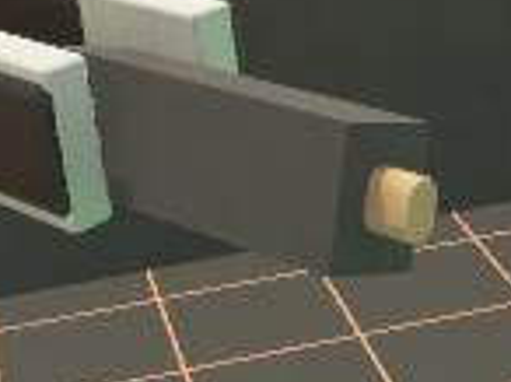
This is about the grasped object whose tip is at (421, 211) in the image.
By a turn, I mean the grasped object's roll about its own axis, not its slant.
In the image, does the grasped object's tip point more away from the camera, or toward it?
Toward
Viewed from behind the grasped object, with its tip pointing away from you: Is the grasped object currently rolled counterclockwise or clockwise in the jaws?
Counterclockwise
